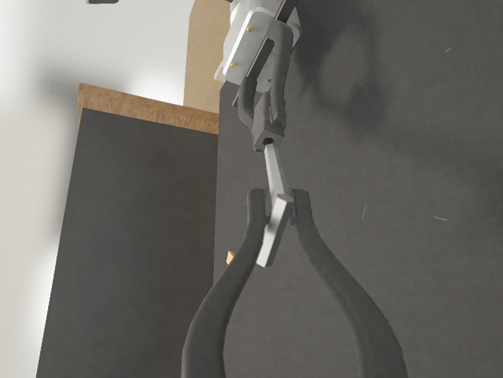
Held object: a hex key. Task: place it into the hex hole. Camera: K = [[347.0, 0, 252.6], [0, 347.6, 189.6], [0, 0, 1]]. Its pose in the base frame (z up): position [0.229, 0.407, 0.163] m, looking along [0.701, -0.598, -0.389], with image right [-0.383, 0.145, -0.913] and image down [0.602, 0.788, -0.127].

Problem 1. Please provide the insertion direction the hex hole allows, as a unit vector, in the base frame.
[0.00, -0.98, -0.21]
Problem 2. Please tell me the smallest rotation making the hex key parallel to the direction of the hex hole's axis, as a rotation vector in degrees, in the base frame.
[-6, 5, -23]
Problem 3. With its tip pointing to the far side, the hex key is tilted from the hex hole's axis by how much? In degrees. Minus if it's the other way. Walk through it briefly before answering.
If it were straight, the hex key would be seen about 41° from end-on
It's seen about 17° from end-on
Its back end leans 41 - 17 = 24° to the near side, so its tip points to the far side
So: 24
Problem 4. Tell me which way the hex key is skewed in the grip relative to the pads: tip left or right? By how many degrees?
1° right
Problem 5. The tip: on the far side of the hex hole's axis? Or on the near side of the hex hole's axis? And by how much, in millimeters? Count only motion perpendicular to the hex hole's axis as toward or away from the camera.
0.8 mm to the far side
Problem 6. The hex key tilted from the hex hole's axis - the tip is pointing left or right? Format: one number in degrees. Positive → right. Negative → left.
-4
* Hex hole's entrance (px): (268,142)
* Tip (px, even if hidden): (270,149)
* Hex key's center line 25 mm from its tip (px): (273,162)
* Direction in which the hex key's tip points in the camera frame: [-0.01, -0.40, 0.92]
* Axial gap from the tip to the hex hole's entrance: 5.7 mm
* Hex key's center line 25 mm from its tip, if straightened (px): (269,177)
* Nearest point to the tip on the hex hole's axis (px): (268,148)
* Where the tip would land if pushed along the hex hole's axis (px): (270,143)
